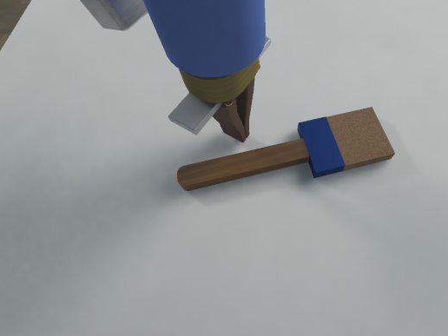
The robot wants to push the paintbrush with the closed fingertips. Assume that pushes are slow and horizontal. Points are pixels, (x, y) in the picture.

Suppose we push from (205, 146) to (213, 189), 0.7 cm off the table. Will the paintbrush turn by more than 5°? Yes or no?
Yes
